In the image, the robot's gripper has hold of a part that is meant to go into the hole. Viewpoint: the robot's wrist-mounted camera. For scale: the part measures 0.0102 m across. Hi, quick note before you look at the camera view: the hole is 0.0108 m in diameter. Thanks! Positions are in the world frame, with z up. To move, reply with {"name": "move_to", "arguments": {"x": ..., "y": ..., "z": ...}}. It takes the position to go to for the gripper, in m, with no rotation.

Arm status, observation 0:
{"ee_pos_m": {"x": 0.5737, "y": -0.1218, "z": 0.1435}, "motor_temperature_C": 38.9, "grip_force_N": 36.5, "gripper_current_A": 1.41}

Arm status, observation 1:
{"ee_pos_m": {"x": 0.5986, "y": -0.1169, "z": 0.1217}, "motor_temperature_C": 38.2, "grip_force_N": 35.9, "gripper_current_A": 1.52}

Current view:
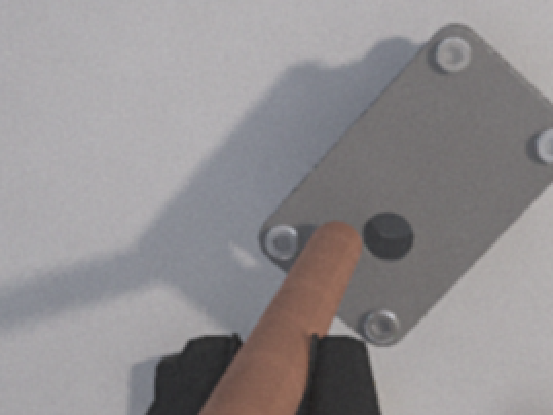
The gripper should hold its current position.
{"name": "move_to", "arguments": {"x": 0.5986, "y": -0.1169, "z": 0.1217}}
